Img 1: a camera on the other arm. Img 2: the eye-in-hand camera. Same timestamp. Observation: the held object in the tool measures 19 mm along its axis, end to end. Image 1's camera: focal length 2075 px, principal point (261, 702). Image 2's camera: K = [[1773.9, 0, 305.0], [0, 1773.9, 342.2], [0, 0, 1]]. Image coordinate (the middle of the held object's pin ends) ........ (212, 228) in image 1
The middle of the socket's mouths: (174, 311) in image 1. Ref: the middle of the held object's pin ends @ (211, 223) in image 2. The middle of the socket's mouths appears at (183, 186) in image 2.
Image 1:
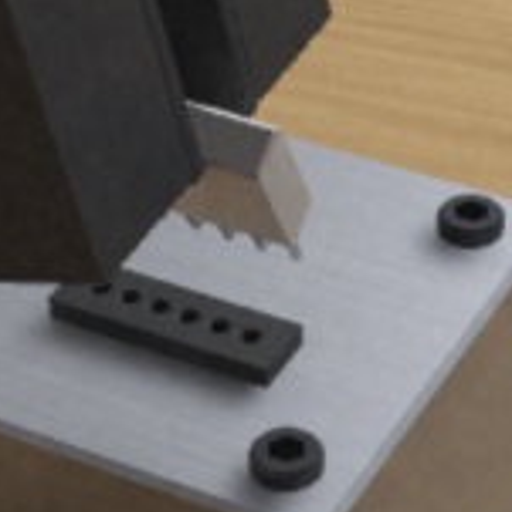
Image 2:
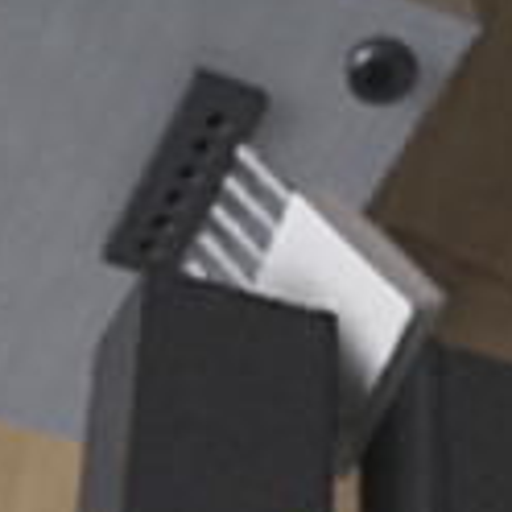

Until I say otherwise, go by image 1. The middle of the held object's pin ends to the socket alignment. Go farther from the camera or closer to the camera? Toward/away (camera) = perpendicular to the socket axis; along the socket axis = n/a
farther
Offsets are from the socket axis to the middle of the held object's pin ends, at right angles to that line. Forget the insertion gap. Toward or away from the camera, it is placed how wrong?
Too much toward the camera
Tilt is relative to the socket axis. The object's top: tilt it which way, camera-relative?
Away from the camera.
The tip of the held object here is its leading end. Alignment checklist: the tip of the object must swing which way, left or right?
left
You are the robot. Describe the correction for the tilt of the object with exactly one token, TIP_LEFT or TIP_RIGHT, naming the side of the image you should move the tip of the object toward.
TIP_LEFT
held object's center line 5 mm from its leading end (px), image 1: (197, 201)
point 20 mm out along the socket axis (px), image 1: (158, 71)
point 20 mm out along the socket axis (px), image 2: (194, 368)
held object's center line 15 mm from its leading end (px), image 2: (344, 361)
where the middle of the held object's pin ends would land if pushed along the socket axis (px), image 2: (205, 149)
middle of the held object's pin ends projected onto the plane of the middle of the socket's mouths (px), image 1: (217, 327)
